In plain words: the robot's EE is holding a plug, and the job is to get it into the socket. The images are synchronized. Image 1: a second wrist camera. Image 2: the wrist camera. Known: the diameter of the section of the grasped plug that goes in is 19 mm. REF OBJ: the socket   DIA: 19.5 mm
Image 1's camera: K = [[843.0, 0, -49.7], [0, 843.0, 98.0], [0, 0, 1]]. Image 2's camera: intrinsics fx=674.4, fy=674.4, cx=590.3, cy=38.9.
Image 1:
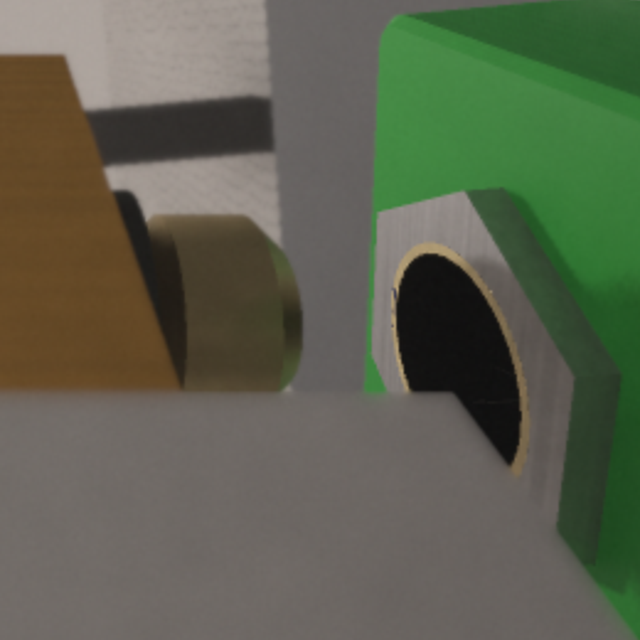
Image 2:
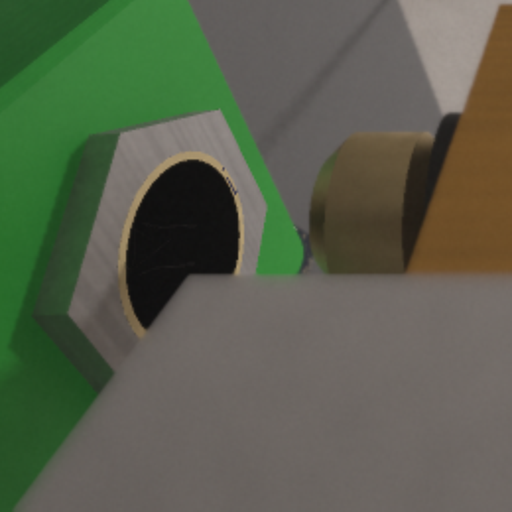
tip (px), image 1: (274, 312)
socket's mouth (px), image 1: (451, 362)
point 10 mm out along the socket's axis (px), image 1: (338, 371)
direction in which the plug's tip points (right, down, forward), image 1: [1.00, 0.00, 0.00]
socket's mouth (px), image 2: (189, 247)
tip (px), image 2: (331, 210)
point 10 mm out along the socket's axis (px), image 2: (276, 241)
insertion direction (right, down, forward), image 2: [-1.00, 0.08, 0.05]
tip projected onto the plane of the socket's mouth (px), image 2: (224, 218)
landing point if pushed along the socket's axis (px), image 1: (413, 300)

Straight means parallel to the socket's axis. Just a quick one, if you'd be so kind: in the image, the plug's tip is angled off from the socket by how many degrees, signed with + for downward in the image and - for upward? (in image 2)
-4°

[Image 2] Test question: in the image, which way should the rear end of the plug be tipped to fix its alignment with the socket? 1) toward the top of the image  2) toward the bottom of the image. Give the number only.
1

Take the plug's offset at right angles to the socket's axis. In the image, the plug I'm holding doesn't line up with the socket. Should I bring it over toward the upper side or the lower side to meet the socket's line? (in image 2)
lower

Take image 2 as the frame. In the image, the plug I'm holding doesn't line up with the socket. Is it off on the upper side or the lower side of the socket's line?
upper

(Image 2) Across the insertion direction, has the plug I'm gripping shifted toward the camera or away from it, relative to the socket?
It has shifted away from the camera.

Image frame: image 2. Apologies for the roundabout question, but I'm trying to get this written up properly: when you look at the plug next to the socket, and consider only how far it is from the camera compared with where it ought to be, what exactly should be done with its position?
Move it closer to the camera

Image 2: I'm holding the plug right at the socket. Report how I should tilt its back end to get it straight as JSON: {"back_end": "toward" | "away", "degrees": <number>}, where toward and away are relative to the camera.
{"back_end": "toward", "degrees": 4}

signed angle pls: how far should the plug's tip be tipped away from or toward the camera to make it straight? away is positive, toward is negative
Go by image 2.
+4°

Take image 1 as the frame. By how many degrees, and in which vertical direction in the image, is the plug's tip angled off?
4° down

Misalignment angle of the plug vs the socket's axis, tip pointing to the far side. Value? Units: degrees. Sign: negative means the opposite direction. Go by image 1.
3

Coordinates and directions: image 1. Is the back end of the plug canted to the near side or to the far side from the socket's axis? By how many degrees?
near side, 3 degrees
